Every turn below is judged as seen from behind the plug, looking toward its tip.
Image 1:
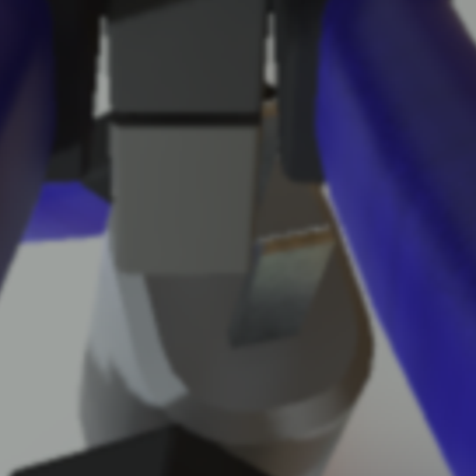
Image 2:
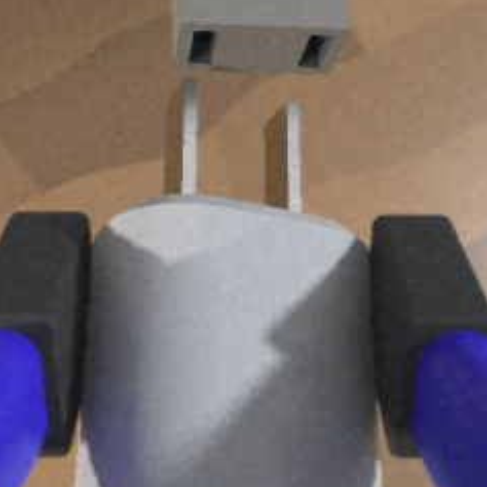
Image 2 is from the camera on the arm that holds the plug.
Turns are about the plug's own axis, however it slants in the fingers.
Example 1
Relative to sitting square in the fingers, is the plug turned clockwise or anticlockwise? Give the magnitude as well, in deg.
23° clockwise
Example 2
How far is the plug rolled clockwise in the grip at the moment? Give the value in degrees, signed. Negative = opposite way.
23
